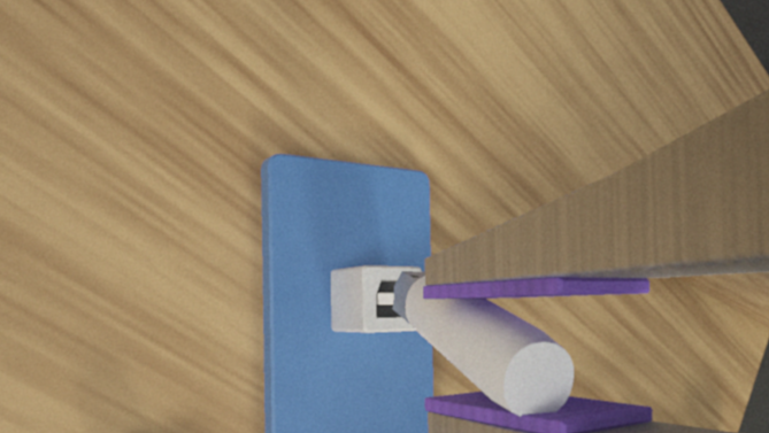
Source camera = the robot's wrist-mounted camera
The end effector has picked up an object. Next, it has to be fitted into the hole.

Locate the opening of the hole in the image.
(394, 298)
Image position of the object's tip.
(414, 290)
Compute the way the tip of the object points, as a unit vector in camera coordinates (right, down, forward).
[-0.34, -0.20, 0.92]
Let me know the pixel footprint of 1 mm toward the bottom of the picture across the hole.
4.9
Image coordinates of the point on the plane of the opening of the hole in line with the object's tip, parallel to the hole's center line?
(388, 291)
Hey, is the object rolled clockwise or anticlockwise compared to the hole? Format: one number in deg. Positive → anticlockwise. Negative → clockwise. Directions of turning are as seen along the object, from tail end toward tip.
0.0
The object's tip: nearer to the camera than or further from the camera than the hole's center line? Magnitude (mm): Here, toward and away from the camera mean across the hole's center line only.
nearer, 1.2 mm
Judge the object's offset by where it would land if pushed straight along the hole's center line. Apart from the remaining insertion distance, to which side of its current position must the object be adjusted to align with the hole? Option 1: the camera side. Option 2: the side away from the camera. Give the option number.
2
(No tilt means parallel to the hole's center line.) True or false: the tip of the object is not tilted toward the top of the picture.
False
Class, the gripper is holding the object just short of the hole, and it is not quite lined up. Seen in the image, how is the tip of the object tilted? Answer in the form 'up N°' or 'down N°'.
up 12.5°
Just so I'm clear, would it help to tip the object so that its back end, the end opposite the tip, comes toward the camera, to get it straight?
No
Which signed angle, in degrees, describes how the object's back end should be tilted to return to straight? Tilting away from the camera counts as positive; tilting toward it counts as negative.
+16.8°
